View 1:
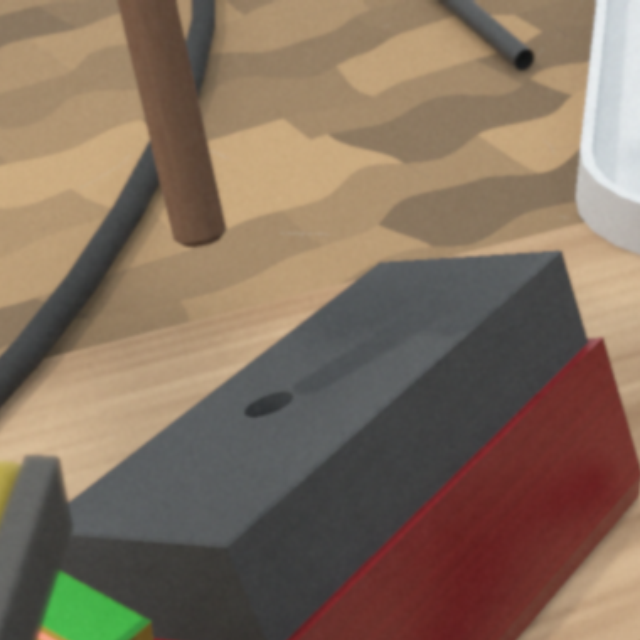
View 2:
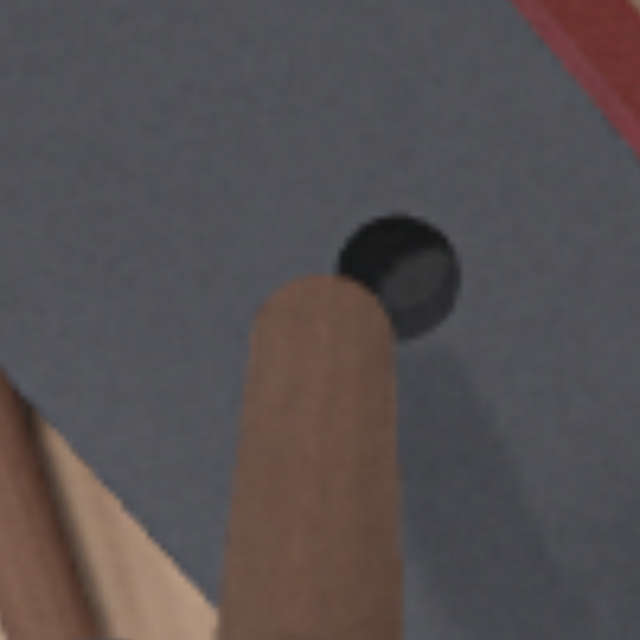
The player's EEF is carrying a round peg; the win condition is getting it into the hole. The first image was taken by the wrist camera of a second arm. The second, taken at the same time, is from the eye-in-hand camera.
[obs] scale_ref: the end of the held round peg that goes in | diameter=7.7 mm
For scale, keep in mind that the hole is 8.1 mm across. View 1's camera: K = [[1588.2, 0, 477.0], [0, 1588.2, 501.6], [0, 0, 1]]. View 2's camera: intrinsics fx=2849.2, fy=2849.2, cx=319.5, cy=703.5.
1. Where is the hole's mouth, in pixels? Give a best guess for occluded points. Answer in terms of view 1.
(268, 404)

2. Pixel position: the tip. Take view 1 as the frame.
(201, 241)

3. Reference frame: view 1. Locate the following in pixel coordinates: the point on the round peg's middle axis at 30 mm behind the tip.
(153, 27)

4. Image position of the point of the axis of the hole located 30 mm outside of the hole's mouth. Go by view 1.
(196, 224)

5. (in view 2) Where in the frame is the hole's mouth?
(397, 278)

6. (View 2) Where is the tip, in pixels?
(322, 338)

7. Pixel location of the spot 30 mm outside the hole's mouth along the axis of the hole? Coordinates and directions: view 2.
(407, 347)

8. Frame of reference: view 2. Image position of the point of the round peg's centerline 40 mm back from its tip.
(310, 624)

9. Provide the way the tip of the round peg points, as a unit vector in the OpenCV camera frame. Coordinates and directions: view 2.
[0.01, -0.41, 0.91]

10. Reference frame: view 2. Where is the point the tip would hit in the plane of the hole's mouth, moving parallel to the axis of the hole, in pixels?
(325, 274)

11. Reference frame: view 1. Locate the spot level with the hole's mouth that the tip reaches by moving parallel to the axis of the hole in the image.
(271, 414)

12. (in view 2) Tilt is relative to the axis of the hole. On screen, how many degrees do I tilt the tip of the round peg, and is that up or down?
9°, down

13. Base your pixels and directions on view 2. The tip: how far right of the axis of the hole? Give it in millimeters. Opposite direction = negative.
-5

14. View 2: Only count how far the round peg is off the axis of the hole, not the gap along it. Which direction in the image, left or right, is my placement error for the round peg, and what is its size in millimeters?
Left, 5 mm

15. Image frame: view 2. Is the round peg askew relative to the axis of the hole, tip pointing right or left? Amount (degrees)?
0 deg
